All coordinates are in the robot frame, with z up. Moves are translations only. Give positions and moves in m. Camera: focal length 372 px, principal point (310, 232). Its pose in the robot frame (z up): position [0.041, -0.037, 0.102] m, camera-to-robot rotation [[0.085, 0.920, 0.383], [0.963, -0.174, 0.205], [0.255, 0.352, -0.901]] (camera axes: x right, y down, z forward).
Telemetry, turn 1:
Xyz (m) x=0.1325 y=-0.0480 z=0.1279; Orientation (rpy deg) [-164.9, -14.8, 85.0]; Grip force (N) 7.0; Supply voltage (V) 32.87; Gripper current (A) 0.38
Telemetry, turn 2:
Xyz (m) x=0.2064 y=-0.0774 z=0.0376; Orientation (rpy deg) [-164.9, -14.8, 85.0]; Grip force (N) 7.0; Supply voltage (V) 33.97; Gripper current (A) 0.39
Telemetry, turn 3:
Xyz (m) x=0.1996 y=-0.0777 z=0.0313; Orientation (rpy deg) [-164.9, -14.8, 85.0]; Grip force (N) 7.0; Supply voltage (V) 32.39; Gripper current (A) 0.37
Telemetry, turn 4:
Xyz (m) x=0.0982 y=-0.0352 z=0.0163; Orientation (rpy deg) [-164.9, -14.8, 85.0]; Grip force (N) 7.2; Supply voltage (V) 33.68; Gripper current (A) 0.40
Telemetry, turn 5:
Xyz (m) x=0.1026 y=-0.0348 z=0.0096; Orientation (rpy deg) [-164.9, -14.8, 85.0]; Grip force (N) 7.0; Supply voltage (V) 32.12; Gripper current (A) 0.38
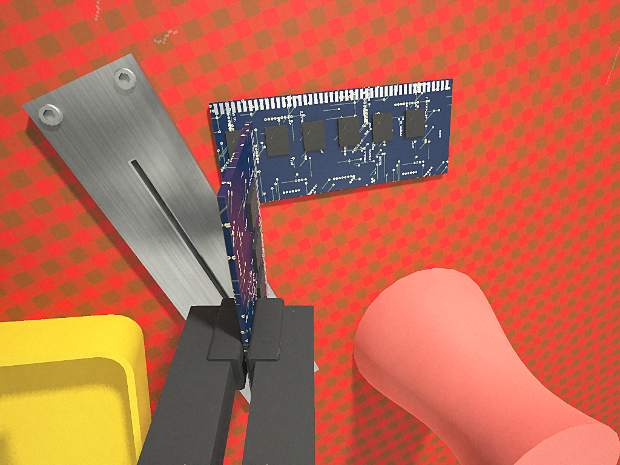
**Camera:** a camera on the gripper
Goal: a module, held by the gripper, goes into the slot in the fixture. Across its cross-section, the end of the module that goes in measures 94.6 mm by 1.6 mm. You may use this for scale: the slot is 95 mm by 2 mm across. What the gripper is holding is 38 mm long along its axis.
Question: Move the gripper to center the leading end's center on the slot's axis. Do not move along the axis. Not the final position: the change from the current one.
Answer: x=0.0105 y=-0.0203 z=0.0000
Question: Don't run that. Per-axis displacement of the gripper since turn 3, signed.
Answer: x=-0.0970 y=0.0429 z=-0.0217
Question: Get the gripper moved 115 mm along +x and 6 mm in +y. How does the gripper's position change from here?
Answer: x=0.1150 y=0.0060 z=0.0000
